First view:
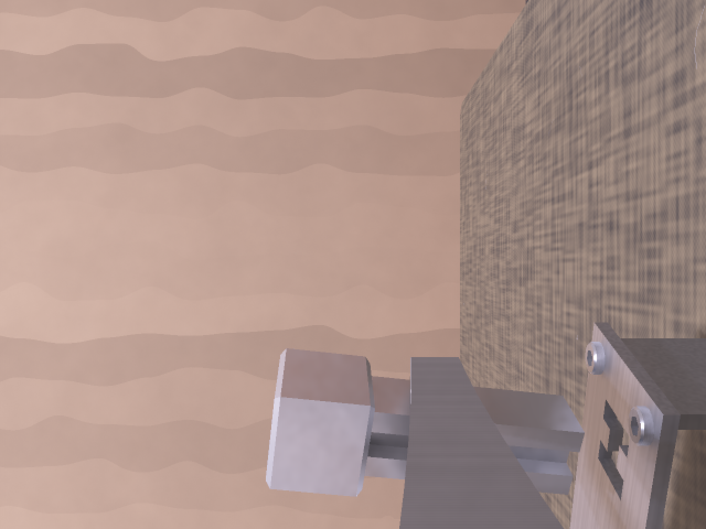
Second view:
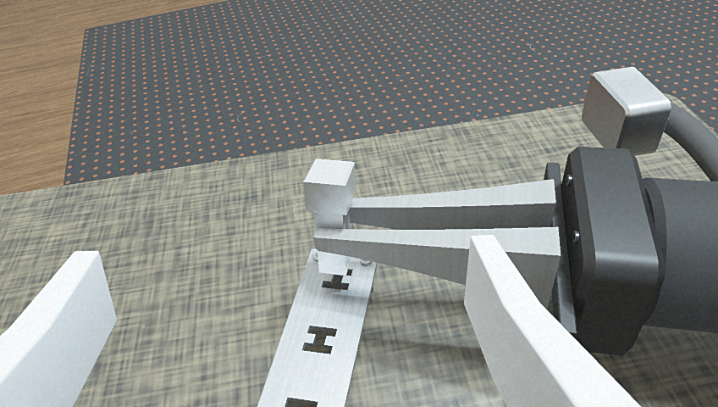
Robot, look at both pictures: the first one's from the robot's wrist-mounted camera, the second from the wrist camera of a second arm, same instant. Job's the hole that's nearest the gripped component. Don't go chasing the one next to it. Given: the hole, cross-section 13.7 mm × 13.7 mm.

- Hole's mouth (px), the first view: [613, 448]
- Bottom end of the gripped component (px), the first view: [565, 443]
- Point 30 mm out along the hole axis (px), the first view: [456, 448]
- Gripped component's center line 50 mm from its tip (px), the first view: [305, 418]
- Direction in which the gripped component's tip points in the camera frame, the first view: [0.99, 0.11, 0.07]
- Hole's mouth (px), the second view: [337, 278]
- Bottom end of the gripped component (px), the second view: [335, 264]
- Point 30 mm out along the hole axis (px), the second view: [330, 237]
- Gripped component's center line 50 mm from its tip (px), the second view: [330, 181]
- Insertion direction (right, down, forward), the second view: [0.08, 0.73, 0.68]
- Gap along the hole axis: 9.2 mm
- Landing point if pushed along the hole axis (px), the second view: [337, 276]
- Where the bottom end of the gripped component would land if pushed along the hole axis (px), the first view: [613, 443]
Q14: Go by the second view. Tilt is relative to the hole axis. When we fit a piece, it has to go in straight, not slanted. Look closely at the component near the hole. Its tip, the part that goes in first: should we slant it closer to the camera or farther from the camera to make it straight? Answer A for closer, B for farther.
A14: B
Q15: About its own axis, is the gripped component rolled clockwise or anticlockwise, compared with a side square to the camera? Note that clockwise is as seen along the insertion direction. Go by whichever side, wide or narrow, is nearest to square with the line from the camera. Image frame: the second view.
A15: Clockwise
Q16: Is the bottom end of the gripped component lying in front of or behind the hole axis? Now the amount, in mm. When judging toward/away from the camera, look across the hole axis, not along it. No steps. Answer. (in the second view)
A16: Behind, 1.0 mm
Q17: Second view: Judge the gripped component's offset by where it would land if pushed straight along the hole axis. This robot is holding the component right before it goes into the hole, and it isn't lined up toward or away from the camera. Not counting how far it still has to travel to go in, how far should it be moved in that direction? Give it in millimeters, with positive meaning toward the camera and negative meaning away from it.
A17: +1.0 mm
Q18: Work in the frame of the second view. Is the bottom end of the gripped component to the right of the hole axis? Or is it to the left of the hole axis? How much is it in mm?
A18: Right, 0.4 mm
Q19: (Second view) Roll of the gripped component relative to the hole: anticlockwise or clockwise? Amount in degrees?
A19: 0°
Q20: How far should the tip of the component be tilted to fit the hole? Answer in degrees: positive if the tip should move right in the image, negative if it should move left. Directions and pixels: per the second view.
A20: +4°
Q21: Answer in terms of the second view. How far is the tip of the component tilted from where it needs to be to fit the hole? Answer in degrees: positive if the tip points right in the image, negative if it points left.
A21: -4°
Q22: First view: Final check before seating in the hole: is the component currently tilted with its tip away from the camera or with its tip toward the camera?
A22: It is tilted with its tip 5° away from the camera.
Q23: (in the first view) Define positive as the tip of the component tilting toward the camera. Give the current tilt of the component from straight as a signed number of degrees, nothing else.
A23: -5
